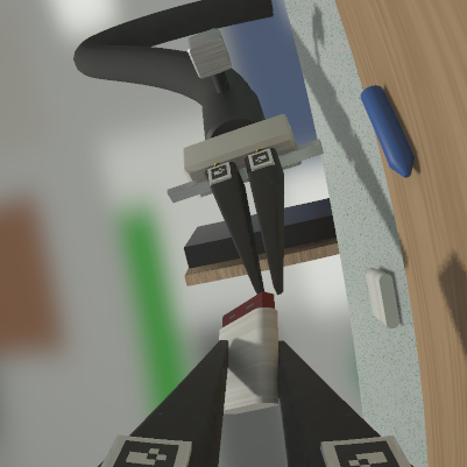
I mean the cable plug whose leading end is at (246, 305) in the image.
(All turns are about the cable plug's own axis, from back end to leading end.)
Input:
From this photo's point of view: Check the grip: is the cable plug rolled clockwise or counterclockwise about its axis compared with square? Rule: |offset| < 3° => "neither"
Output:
clockwise
